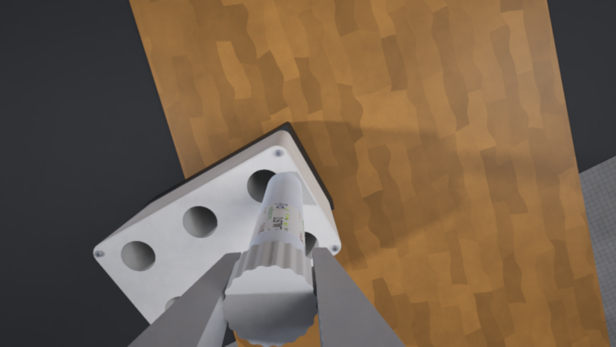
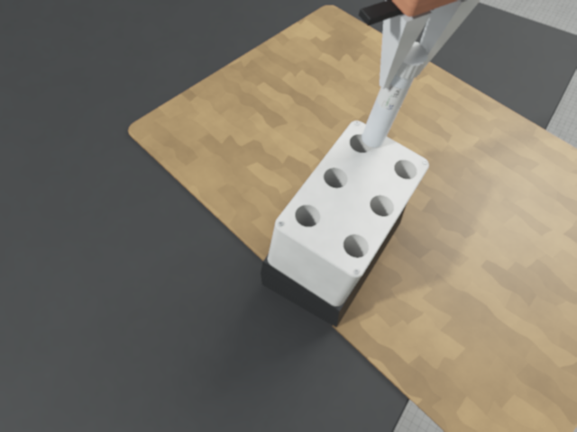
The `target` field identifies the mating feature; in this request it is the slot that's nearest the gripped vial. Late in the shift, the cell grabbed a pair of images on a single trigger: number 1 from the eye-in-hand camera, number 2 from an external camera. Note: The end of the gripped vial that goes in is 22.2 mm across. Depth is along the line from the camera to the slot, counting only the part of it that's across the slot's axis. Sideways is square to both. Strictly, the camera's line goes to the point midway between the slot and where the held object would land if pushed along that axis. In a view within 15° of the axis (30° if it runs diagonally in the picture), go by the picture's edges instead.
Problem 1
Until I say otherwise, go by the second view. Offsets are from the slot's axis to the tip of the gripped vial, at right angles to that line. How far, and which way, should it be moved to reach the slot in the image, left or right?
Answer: 9 mm left
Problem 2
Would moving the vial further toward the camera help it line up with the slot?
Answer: Yes
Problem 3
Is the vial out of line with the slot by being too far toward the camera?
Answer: No
